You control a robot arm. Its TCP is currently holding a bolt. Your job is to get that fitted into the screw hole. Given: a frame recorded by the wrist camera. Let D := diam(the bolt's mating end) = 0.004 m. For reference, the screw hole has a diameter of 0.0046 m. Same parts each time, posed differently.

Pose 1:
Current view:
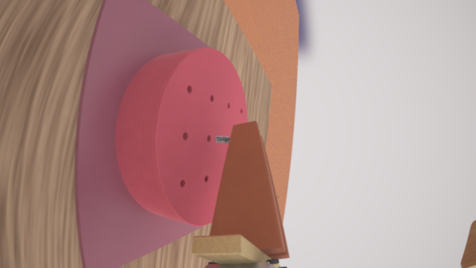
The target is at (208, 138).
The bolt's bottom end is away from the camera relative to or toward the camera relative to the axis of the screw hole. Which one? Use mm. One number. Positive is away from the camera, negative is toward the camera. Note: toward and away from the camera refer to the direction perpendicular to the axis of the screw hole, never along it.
0

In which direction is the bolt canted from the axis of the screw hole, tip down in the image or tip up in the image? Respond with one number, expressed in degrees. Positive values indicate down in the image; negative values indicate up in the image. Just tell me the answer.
0.0

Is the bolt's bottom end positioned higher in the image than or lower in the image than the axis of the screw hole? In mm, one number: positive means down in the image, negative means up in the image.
0
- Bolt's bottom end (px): (216, 139)
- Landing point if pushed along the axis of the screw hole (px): (208, 138)

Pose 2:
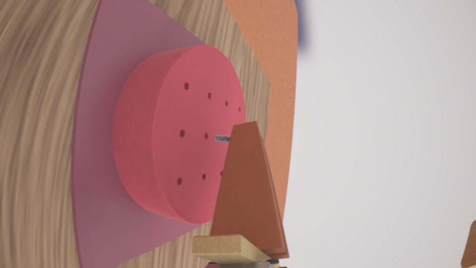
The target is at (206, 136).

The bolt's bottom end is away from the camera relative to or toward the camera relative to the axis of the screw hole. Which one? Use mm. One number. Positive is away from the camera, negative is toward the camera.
1

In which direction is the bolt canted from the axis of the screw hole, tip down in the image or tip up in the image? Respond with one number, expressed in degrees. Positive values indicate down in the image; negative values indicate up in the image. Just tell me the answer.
-1.2

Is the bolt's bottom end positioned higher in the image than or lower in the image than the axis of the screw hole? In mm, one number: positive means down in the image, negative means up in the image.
1
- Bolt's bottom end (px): (216, 138)
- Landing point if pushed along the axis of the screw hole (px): (206, 137)

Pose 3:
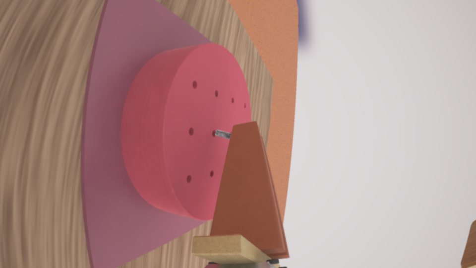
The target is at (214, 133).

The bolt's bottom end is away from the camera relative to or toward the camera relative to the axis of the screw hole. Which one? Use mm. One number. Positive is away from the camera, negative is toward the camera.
-1

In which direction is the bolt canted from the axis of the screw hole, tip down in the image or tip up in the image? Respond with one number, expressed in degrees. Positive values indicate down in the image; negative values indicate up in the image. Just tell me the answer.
-11.0

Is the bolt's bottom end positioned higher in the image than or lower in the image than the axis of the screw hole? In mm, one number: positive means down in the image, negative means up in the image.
-1
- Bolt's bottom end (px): (216, 132)
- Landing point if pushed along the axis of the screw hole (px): (213, 132)

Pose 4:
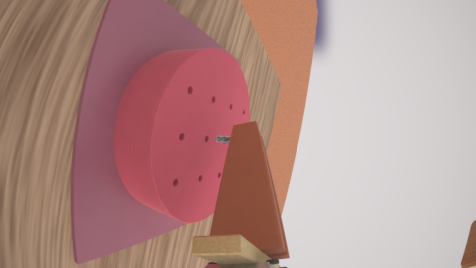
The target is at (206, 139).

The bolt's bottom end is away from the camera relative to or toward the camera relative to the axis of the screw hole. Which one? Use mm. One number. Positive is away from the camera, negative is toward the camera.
0

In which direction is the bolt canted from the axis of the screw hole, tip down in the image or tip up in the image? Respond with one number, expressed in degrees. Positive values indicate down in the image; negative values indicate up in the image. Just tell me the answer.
6.3

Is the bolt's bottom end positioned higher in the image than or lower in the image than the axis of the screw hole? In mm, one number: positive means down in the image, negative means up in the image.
-1
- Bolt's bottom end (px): (216, 139)
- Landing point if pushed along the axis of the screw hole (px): (206, 137)

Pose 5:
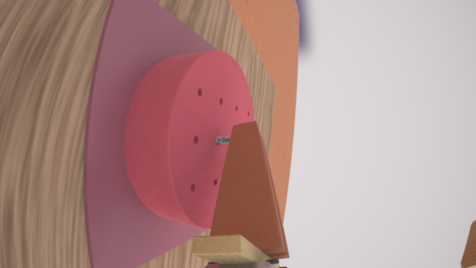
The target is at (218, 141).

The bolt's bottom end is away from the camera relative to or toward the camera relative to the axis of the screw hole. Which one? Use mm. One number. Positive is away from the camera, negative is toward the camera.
-2

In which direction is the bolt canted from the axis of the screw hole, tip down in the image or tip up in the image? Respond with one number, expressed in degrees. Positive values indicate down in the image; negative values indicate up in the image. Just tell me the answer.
1.0

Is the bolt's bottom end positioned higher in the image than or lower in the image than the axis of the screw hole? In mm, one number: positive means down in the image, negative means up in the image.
-1
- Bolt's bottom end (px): (217, 139)
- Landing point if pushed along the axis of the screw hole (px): (216, 139)

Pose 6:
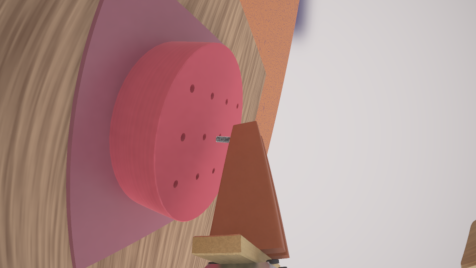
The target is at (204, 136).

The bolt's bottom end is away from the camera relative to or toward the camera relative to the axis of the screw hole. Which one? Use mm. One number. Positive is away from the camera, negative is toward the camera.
3

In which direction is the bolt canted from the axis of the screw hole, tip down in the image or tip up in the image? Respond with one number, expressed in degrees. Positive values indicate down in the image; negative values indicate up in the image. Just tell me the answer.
8.3

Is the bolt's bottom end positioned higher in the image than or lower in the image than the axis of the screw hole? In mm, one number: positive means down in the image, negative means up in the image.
0
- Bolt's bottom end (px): (216, 139)
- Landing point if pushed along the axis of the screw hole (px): (206, 136)

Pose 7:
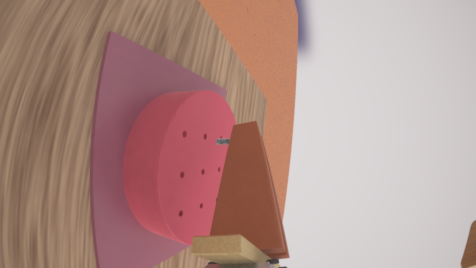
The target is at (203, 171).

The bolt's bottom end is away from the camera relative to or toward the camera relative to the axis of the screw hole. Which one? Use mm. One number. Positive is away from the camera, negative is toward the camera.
-20

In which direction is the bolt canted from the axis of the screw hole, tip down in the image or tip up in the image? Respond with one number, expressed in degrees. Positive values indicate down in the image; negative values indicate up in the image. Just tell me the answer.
4.4

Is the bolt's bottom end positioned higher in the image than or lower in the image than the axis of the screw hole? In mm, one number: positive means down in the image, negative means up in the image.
-21
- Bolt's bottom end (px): (217, 141)
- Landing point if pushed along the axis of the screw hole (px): (191, 139)
